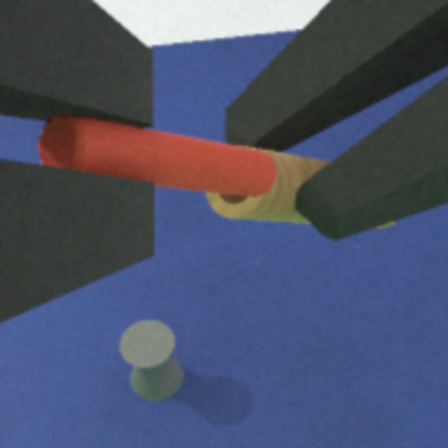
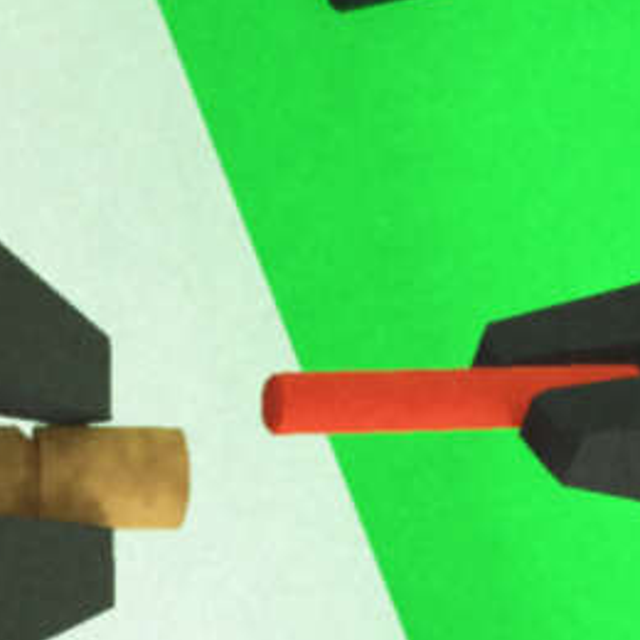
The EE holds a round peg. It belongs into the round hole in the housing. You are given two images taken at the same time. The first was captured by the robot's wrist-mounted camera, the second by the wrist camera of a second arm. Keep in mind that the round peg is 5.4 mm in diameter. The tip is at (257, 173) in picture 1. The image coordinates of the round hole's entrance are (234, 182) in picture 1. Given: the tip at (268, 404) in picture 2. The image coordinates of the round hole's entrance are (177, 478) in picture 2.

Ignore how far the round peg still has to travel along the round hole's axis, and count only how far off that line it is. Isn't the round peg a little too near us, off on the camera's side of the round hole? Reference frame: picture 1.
Yes
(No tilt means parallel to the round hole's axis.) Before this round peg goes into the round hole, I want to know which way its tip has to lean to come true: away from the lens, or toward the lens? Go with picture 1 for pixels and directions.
Toward the lens
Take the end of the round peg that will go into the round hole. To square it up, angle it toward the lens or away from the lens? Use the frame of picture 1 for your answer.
Toward the lens
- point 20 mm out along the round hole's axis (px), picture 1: (134, 170)
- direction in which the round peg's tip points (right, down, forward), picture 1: [0.59, -0.03, 0.81]
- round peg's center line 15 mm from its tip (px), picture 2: (429, 400)
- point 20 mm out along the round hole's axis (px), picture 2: (381, 479)
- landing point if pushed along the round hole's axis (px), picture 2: (191, 403)
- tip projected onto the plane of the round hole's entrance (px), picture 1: (288, 178)
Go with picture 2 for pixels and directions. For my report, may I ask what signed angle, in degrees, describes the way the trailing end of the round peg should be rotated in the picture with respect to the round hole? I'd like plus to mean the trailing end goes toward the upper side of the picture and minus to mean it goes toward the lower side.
-2°
